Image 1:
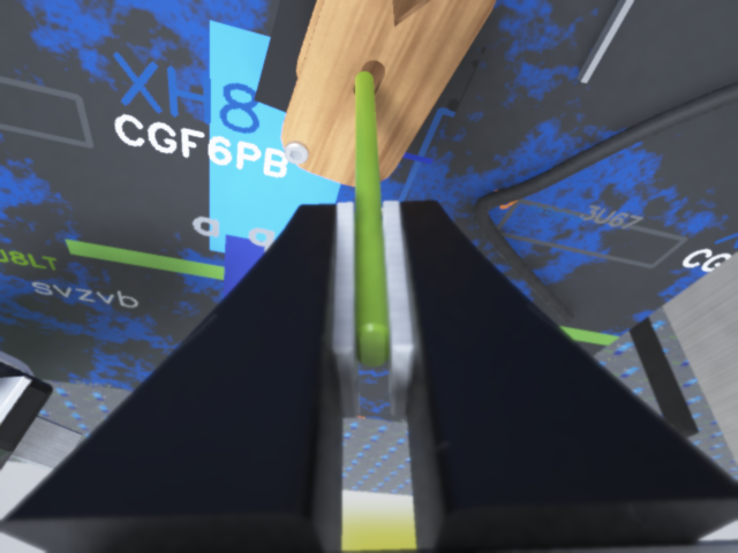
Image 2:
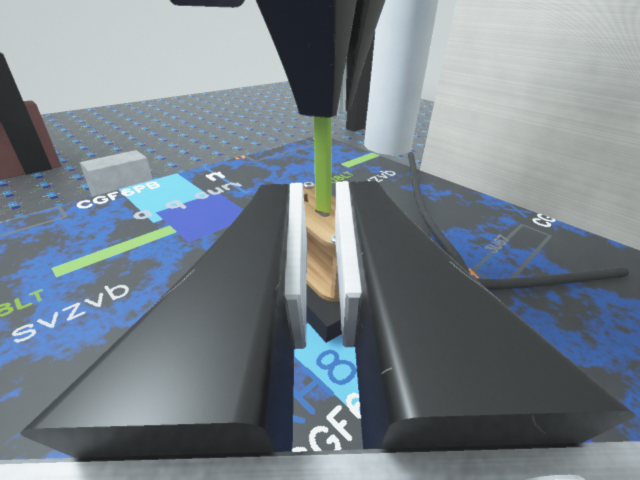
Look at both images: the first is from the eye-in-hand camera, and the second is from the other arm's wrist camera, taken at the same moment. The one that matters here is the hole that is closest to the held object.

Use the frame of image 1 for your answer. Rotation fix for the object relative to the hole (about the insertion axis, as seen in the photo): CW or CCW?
CW
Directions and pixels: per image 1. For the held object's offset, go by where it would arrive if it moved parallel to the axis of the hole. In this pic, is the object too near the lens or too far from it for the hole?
Too far
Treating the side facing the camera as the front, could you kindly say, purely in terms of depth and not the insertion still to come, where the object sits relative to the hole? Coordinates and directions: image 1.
Behind it
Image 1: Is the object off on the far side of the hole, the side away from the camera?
Yes
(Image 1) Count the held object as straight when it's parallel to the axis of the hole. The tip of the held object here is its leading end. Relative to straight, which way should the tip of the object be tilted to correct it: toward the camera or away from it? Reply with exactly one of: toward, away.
toward
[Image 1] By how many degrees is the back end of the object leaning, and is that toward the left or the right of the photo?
2°, toward the right.
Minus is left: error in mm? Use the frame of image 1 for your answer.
-1.0 mm
